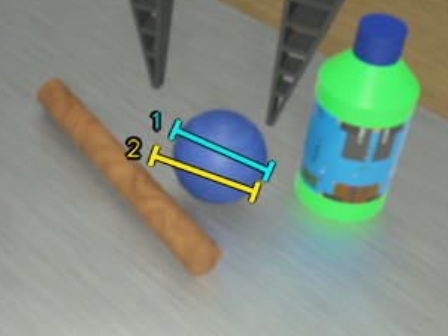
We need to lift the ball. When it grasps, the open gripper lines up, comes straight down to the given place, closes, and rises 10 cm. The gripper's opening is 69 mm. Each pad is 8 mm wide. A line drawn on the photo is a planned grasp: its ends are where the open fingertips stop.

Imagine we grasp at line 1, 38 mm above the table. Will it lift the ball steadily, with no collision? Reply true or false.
true
